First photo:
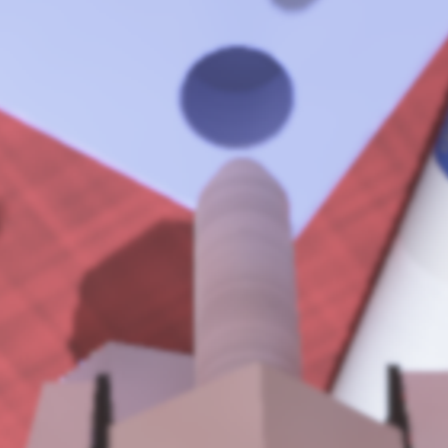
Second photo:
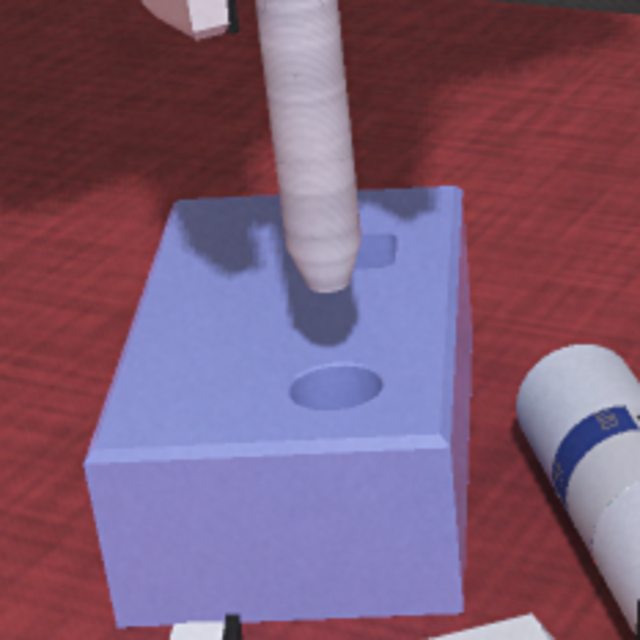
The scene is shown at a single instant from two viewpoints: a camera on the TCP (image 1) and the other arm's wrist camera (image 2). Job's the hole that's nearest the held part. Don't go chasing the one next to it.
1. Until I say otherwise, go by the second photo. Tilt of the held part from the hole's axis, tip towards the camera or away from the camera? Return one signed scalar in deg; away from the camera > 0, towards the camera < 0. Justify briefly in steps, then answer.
If it were straight, the held part would be seen about 65° from end-on
It's seen about 65° from end-on
Its rear end leans 65 - 65 = 0°
So: 0
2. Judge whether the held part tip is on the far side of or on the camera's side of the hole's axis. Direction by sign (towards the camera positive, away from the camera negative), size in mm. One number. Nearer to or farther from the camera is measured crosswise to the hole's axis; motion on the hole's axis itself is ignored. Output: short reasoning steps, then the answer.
The second photo: tip at (328, 282), hole at (335, 385)
The first photo: tip at (242, 179), hole at (237, 98)
Let g be the gap along the axis, d the offset away from the second photo's camera, and s the offset to the right in the second photo
s ≈ 0.5 mm
In the second photo it looks 11.8 mm out along the axis: 0.88 g + 0.48 d = 11.8
In the first photo it looks 7.4 mm out along the axis: 0.48 g - 0.79 d + 0.39 s = 7.4
Solving: g = 13.8 mm, d = -0.7 mm
So: 0.7
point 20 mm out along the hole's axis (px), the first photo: (241, 205)
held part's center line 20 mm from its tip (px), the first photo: (246, 302)
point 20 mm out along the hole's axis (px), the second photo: (317, 230)
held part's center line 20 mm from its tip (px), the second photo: (309, 115)
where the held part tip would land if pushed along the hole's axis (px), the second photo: (340, 388)
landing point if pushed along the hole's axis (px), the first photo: (239, 106)
